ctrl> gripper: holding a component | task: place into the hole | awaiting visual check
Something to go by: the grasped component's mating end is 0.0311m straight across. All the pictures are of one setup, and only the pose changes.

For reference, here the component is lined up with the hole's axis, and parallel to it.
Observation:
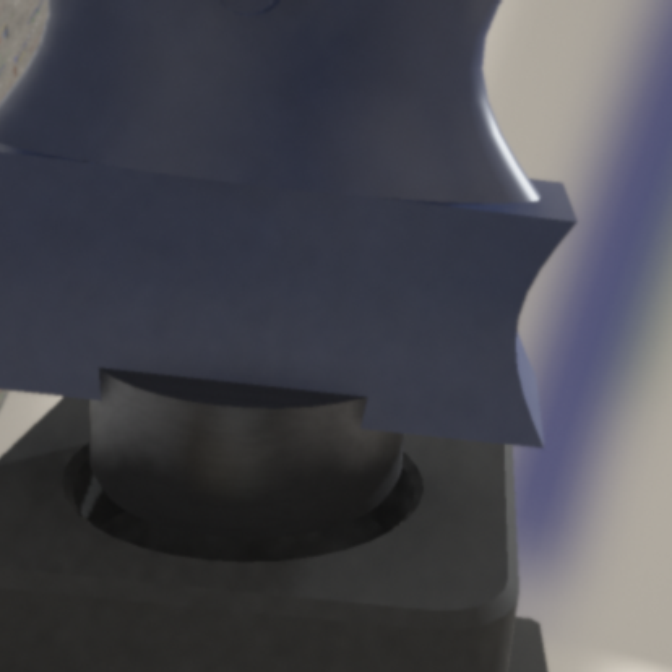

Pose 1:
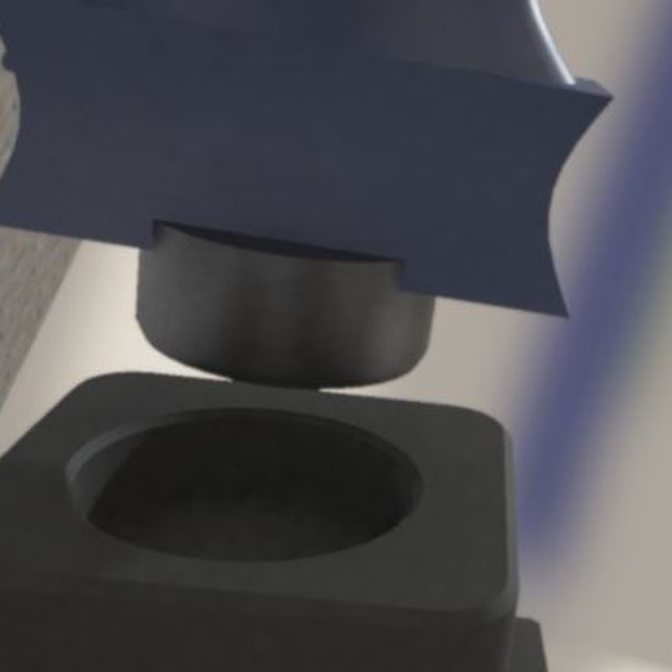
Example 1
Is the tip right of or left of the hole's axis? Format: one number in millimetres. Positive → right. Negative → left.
+2.9

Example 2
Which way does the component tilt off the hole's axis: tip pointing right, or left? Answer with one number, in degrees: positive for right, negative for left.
-3

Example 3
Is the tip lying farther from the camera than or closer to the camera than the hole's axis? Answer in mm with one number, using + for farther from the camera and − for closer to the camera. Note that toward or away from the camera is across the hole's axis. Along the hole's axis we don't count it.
+9.3

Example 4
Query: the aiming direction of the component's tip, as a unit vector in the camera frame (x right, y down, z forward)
[-0.17, 0.92, 0.34]

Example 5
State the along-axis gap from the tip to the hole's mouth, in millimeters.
11.9 mm

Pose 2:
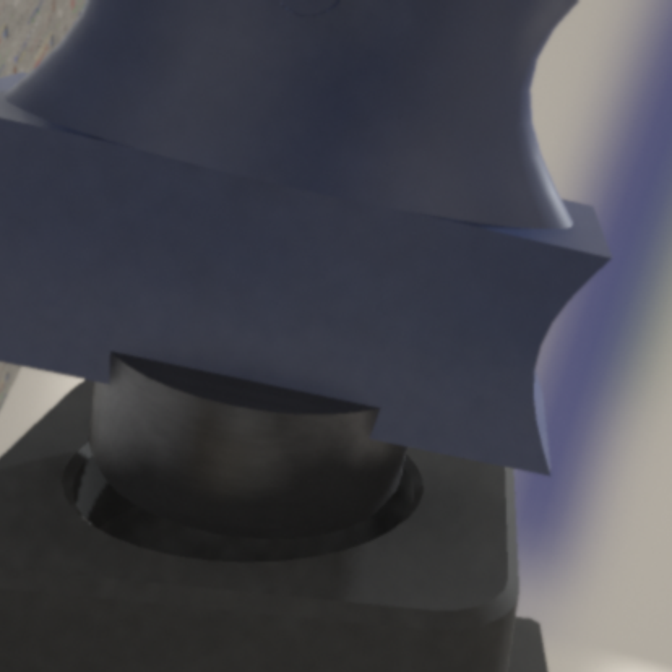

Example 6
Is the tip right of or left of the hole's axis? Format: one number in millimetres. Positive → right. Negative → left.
-0.2

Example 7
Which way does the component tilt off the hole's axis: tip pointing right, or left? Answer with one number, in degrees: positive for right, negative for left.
-6

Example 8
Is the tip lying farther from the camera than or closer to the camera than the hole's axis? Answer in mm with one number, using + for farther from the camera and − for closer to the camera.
-0.8

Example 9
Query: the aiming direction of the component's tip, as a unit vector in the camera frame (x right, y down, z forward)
[-0.23, 0.90, 0.37]

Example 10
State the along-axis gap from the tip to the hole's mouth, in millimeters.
1.8 mm

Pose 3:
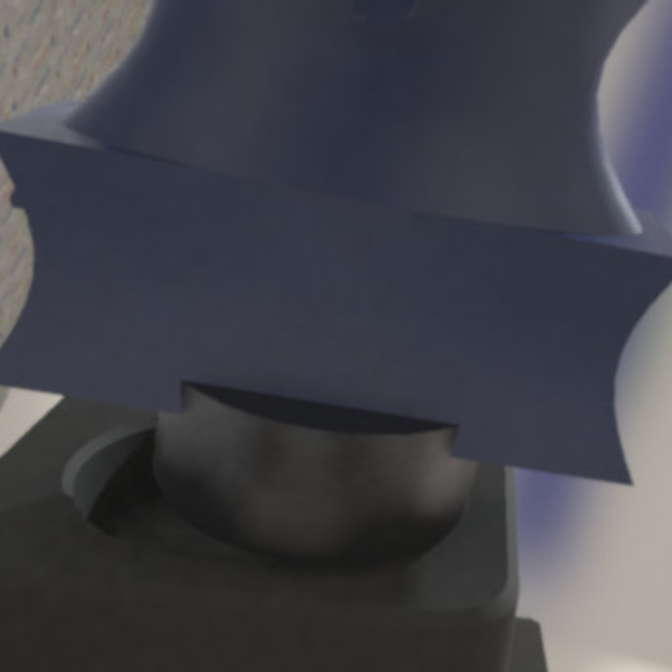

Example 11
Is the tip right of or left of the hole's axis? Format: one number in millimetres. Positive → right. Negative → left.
+6.5

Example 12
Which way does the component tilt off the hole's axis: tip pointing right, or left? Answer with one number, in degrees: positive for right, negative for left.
-4

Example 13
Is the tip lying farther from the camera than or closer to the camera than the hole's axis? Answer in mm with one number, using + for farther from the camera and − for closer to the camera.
-5.6

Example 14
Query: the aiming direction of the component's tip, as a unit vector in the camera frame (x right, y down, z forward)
[-0.20, 0.92, 0.34]

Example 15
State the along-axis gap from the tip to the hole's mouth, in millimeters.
1.4 mm

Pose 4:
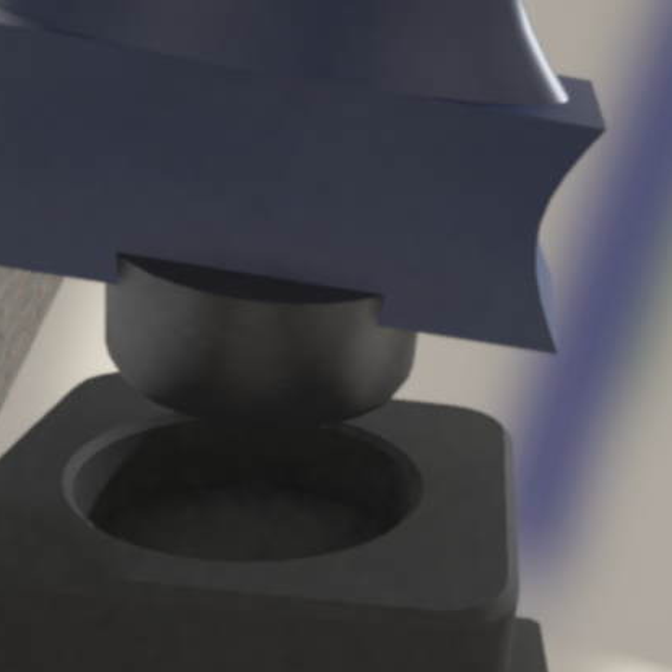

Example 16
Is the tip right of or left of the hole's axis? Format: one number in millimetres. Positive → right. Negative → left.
+0.8

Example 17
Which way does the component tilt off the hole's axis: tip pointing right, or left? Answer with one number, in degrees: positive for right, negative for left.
-1

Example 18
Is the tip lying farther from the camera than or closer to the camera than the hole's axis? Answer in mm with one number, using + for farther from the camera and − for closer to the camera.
+4.6

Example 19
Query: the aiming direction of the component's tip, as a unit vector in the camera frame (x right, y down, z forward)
[-0.17, 0.87, 0.46]

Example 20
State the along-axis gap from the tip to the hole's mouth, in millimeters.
11.4 mm

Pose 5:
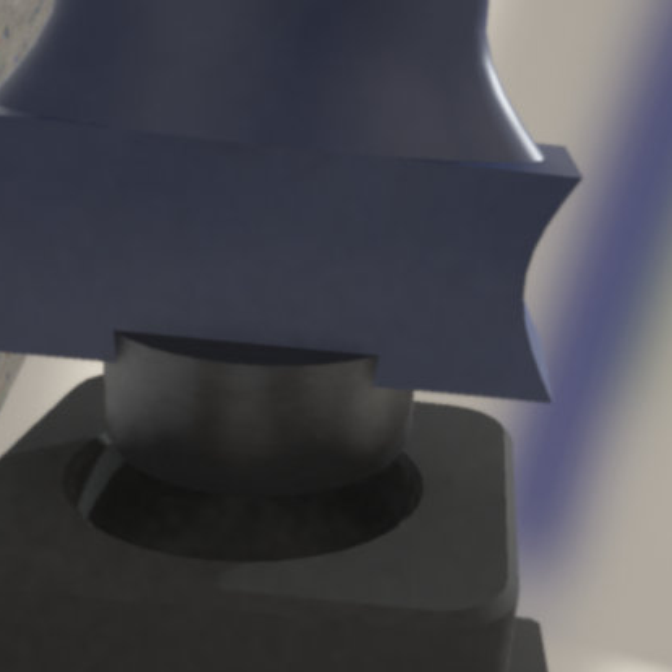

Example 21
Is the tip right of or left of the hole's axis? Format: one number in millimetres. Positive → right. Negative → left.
+1.0

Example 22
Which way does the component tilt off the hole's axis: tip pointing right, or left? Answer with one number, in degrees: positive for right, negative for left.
+1

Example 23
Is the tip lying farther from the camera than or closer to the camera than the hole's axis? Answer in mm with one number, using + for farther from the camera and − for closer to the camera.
+2.7

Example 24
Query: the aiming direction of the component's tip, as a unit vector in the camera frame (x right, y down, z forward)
[-0.11, 0.93, 0.35]

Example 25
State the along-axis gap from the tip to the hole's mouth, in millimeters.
3.5 mm

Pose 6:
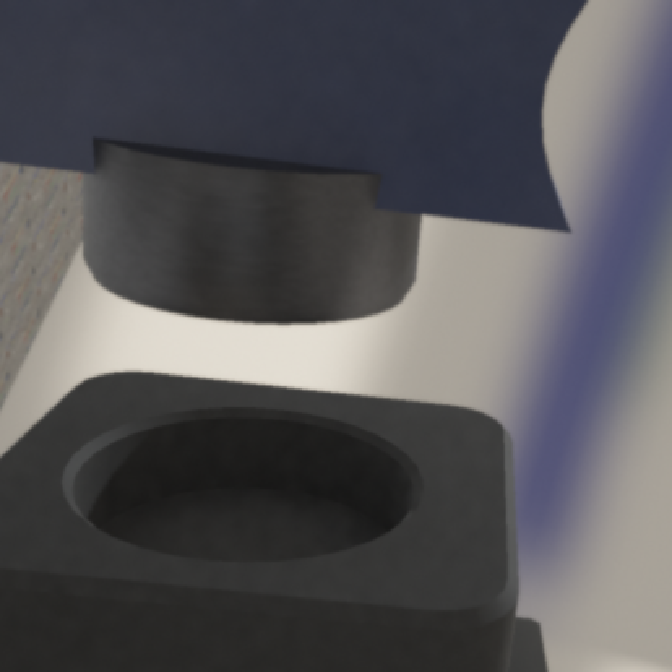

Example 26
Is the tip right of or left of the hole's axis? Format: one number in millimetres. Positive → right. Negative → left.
-0.4

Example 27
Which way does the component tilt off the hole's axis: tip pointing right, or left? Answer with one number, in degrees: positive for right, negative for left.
0

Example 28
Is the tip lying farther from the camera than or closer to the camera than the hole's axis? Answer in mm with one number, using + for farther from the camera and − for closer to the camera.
+0.1

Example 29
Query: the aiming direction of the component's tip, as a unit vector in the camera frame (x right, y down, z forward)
[-0.13, 0.93, 0.34]

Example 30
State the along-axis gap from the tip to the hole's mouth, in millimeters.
21.1 mm

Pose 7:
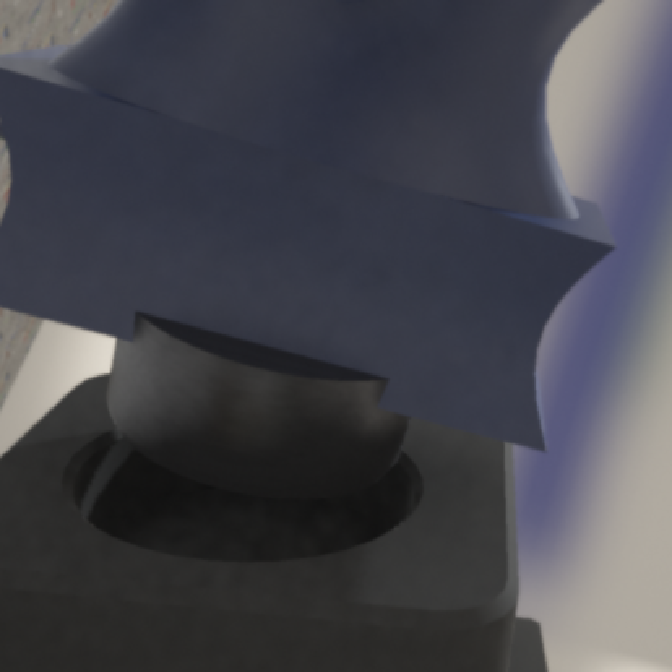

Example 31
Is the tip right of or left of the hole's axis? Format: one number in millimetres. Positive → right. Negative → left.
+0.5

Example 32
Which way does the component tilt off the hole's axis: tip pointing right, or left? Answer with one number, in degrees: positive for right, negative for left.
-9

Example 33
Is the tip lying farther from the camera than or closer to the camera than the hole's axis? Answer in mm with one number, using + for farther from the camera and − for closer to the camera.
+4.8

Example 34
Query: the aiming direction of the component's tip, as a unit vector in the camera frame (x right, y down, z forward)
[-0.28, 0.90, 0.34]

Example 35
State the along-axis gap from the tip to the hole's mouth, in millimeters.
3.1 mm
